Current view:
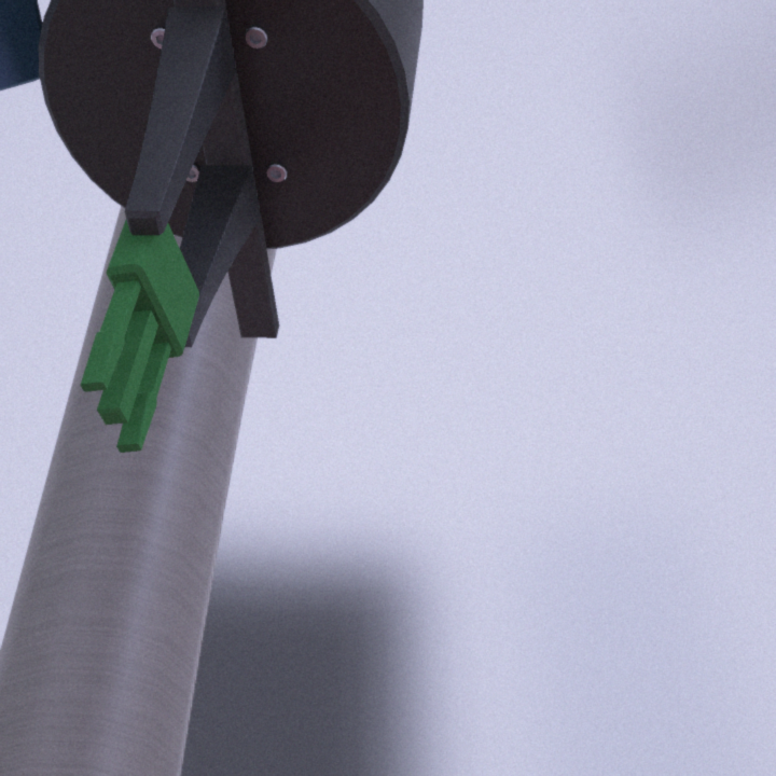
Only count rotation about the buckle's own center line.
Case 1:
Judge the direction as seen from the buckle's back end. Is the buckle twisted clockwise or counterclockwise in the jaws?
Clockwise
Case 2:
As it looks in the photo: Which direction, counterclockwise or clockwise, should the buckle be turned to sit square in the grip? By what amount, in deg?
9° clockwise
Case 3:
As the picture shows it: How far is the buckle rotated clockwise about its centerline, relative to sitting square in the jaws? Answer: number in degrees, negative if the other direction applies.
-9
